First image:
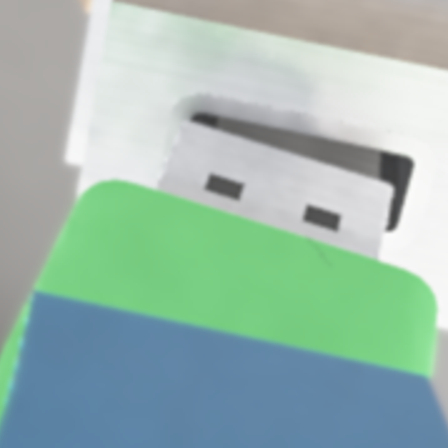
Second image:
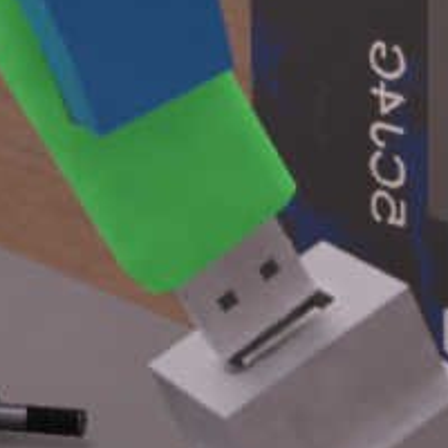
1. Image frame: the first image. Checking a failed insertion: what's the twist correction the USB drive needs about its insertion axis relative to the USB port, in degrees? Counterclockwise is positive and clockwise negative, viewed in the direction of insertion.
4°
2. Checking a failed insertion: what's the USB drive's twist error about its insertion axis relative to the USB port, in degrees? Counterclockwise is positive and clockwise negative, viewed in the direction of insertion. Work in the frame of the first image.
-4°
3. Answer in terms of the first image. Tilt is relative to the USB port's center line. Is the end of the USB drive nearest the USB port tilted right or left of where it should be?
right
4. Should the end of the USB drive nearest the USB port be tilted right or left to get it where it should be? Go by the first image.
left
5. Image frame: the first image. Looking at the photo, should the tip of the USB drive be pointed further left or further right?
It should be pointed further left.
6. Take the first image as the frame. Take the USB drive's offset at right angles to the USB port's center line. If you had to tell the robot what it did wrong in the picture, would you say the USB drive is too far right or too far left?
I'd say it's too far left.
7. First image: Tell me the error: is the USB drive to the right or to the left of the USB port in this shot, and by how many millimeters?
To the left, 1 millimeter
